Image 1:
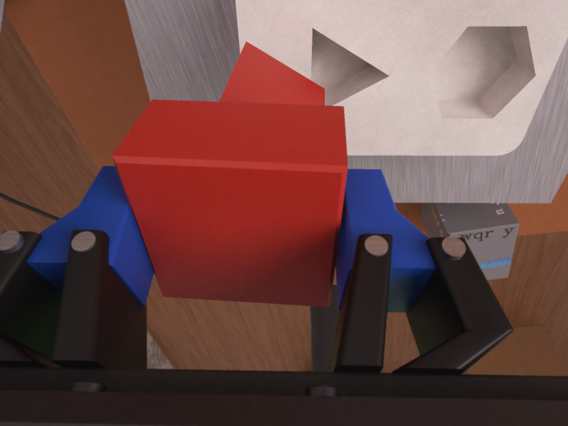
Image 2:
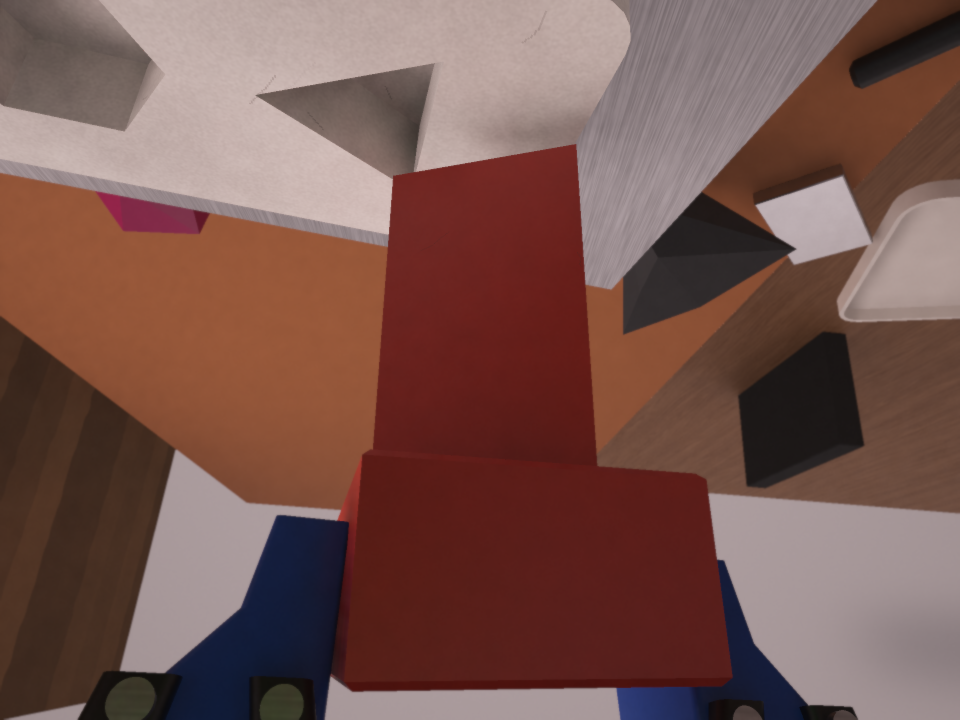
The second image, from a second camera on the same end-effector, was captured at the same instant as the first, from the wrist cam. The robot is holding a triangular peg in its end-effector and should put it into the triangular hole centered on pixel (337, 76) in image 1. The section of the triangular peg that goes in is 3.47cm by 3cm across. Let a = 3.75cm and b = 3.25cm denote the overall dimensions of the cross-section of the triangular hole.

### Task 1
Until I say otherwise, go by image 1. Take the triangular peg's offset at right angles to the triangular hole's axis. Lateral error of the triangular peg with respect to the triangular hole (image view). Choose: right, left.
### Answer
Left

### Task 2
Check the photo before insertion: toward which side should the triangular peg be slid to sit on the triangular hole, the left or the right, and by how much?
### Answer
The right, 25.6 mm

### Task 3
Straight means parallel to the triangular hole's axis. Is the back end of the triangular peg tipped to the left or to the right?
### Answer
left

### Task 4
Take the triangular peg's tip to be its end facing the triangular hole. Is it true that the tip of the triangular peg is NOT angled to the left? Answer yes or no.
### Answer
yes
